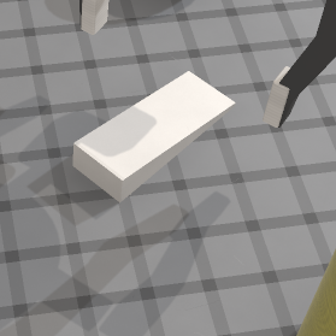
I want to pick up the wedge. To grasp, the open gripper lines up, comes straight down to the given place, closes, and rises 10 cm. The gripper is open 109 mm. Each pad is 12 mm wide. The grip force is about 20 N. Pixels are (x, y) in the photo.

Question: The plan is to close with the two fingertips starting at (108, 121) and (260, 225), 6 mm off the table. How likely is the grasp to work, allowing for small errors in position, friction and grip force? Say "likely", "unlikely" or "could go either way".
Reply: likely
